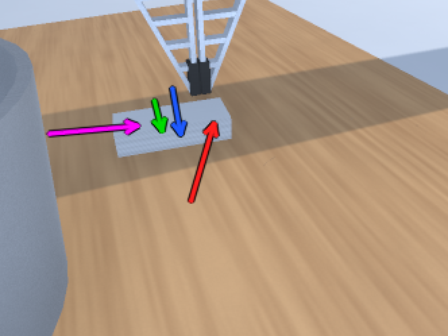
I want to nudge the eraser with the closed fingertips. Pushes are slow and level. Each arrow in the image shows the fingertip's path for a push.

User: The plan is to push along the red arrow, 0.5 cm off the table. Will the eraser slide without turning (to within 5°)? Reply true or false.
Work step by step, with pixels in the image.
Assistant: The push goes from (191, 201) to (214, 123).
In the image, it goes mostly up.
The center of mass is at (171, 126).
The push's line passes right of the center of mass.
Pushing up, right of the center of mass, turns it counterclockwise.
Answer: false
